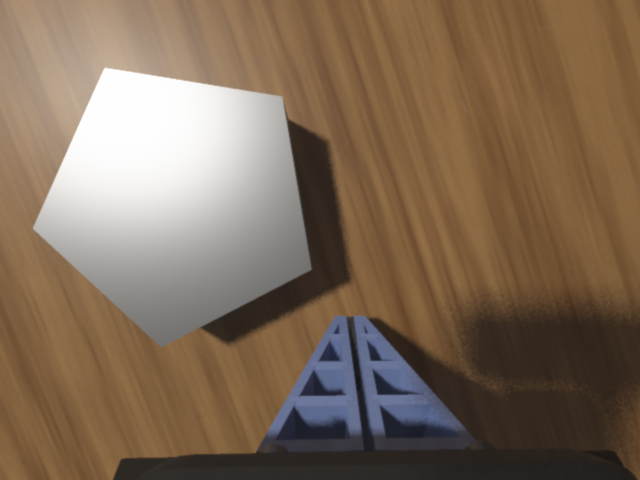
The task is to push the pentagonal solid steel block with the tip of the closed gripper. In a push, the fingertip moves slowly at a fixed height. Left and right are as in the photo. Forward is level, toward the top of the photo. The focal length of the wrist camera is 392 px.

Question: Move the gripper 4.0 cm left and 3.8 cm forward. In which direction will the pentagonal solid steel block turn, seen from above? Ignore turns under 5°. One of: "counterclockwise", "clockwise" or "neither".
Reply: counterclockwise

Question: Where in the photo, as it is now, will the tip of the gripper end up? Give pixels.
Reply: (208, 192)

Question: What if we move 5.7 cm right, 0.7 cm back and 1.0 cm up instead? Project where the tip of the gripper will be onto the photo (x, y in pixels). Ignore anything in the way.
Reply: (564, 357)
